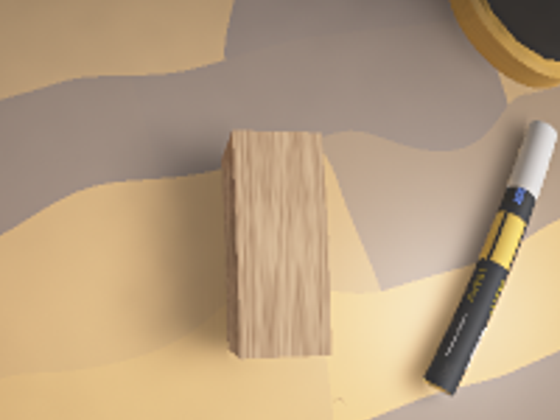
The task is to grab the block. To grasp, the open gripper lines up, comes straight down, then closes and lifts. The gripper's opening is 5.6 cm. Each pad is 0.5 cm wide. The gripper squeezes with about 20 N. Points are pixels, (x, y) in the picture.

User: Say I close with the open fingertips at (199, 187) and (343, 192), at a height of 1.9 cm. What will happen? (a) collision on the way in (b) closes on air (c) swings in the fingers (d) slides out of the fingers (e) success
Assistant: e
